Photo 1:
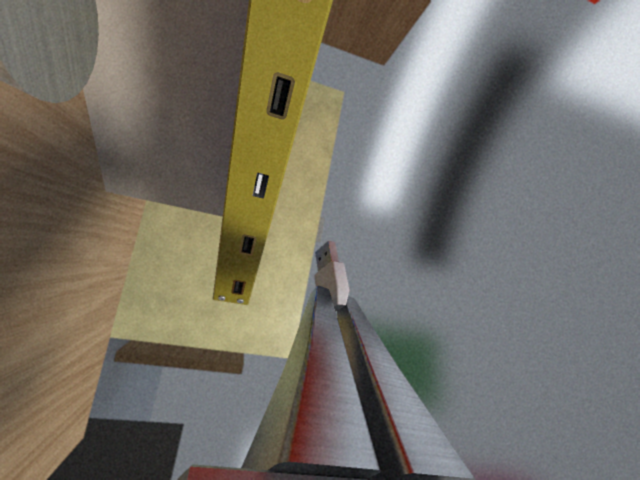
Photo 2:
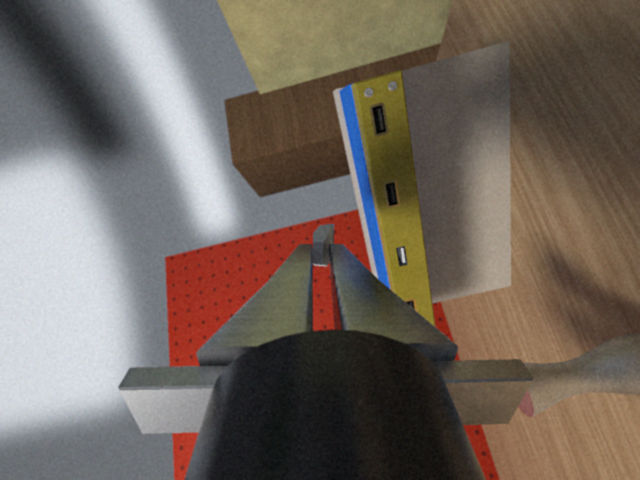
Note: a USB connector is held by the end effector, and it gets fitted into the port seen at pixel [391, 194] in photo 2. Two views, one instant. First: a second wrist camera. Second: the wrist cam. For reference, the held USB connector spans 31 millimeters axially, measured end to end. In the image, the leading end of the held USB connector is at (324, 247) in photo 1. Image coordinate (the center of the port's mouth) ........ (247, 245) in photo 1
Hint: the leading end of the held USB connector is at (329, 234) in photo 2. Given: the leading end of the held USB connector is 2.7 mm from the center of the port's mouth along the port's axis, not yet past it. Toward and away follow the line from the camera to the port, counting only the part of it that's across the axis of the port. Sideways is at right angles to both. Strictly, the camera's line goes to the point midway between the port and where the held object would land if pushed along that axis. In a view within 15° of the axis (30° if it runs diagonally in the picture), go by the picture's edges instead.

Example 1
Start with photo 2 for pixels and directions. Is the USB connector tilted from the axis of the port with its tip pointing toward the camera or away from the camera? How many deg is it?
Away, 12°
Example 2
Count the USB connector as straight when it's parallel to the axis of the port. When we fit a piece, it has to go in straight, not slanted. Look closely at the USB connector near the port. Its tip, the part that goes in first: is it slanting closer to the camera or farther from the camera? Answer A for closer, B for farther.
B
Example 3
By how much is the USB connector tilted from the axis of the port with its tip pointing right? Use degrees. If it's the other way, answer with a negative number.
8
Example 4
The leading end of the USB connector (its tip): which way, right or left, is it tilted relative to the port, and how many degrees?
Right, 8°
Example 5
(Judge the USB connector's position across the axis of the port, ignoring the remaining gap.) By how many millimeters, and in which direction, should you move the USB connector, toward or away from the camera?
5.4 mm toward the camera
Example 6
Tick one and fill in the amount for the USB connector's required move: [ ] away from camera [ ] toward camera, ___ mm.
Toward camera, 5.4 mm
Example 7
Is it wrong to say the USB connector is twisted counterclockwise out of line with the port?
Yes
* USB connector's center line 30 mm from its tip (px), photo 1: (334, 305)
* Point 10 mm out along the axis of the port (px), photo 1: (244, 260)
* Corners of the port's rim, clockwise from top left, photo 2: (385, 184), (394, 181), (397, 204), (389, 206)
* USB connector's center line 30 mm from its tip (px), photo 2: (318, 252)
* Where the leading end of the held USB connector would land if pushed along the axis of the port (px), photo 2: (329, 232)
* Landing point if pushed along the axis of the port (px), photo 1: (324, 243)
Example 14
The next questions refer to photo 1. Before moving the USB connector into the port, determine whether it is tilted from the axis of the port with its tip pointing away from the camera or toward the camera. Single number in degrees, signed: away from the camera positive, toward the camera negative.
-12
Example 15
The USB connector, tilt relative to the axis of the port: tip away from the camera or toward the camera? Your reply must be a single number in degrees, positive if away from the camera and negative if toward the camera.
-12
